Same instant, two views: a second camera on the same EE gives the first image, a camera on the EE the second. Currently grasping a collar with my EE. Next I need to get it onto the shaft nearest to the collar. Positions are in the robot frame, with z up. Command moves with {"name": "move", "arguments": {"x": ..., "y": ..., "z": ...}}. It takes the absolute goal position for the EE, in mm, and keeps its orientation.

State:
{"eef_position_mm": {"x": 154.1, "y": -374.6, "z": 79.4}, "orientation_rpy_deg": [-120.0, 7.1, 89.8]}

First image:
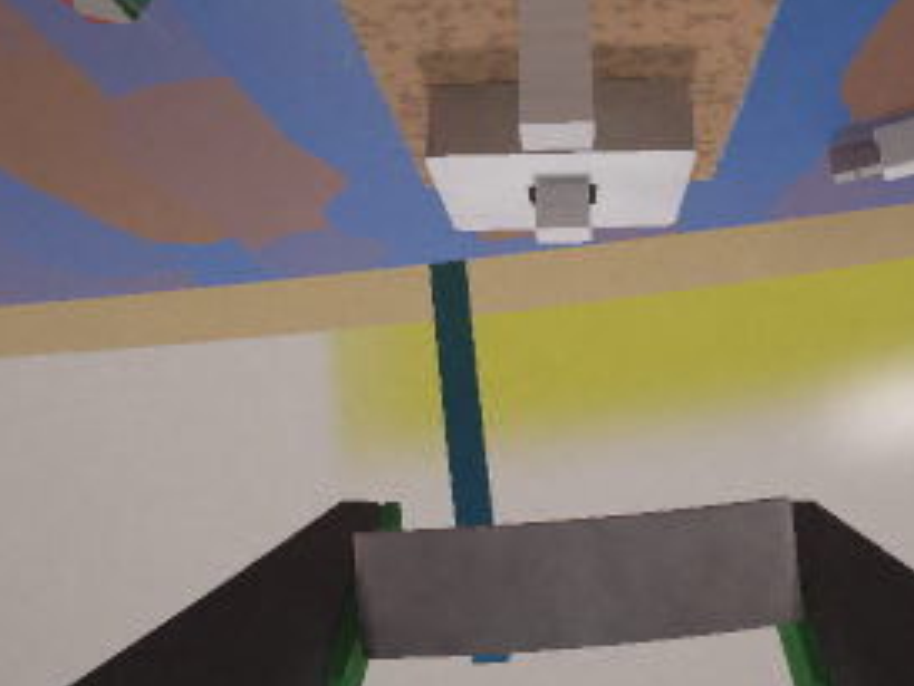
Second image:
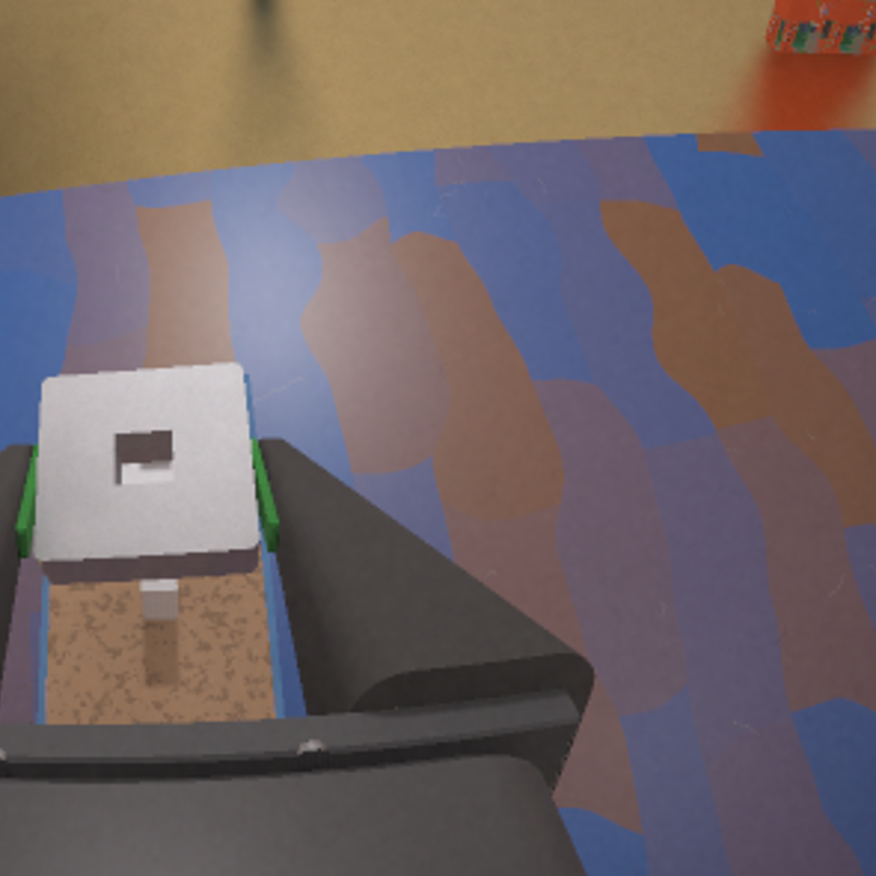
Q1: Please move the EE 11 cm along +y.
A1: {"name": "move", "arguments": {"x": 154.1, "y": -264.6, "z": 79.4}}
